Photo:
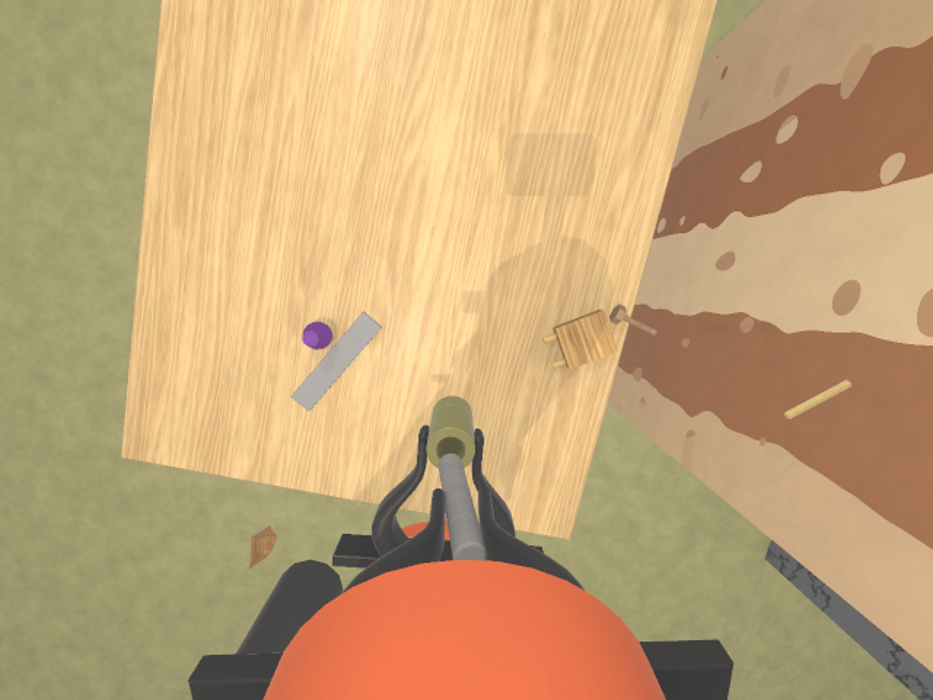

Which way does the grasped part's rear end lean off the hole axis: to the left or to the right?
Right
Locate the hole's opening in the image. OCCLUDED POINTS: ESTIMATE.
[450, 450]
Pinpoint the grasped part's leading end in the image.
[450, 463]
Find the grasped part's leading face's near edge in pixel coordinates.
[450, 454]
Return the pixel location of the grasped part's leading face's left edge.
[440, 463]
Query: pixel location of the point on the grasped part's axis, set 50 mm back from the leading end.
[467, 546]
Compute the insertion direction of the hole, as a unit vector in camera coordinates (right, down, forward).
[-0.02, -0.25, 0.97]
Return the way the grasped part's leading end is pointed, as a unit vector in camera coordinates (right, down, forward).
[-0.14, -0.25, 0.96]
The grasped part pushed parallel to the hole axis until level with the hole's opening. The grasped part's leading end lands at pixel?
[450, 449]
